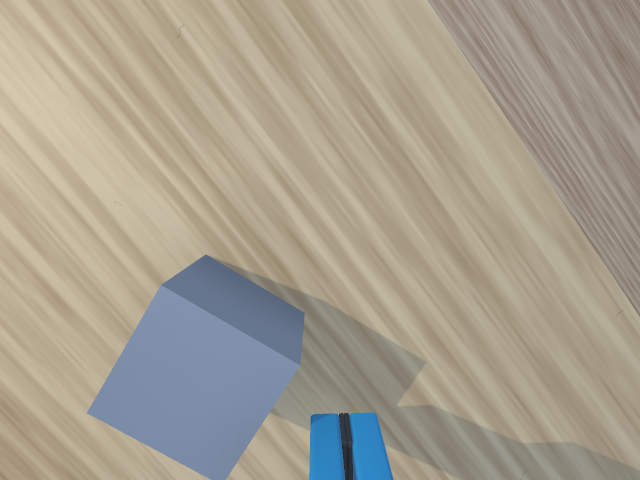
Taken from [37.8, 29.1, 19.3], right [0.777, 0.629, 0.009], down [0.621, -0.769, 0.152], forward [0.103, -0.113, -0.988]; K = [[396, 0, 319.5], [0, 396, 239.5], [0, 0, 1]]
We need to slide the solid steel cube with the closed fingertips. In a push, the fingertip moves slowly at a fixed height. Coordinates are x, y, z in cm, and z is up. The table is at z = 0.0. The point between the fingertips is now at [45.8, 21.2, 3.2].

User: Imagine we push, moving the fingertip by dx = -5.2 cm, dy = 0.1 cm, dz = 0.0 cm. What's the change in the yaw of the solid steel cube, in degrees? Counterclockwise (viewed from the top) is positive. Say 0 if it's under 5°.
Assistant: 16

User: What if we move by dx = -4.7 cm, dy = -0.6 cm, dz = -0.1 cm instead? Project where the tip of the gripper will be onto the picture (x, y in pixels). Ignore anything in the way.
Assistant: [252, 380]
